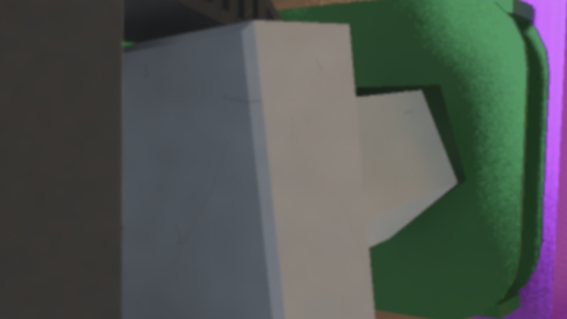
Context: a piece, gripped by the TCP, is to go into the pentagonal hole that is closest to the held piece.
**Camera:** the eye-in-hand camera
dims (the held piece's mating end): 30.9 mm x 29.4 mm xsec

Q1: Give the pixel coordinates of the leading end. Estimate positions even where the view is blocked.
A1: (385, 159)
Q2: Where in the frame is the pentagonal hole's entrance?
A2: (393, 151)
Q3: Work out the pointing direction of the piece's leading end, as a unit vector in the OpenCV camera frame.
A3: [0.60, -0.17, 0.78]
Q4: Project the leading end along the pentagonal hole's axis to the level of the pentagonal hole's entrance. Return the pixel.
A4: (397, 158)
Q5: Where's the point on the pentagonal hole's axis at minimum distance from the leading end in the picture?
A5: (381, 152)
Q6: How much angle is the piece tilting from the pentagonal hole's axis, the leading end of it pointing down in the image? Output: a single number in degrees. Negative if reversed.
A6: -5.3
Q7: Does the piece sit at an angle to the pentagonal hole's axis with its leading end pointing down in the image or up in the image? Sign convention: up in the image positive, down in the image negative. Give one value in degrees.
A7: 5.3
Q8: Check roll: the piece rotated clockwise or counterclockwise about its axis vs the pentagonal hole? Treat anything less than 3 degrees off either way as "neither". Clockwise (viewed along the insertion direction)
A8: counterclockwise
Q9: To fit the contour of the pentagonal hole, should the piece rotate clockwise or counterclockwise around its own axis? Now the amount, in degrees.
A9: clockwise, 4.2 degrees
